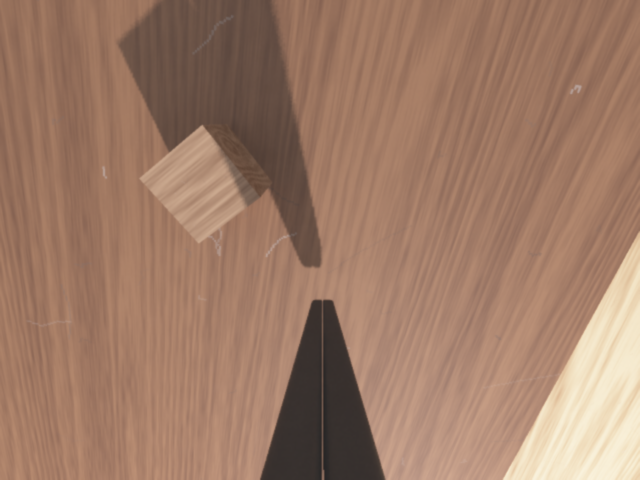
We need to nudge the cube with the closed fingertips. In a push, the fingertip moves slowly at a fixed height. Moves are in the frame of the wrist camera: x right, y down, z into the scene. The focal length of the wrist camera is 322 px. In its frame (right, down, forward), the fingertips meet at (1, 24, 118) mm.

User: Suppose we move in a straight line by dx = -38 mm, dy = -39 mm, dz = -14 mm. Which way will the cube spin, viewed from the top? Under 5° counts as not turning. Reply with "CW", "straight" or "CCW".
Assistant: CW
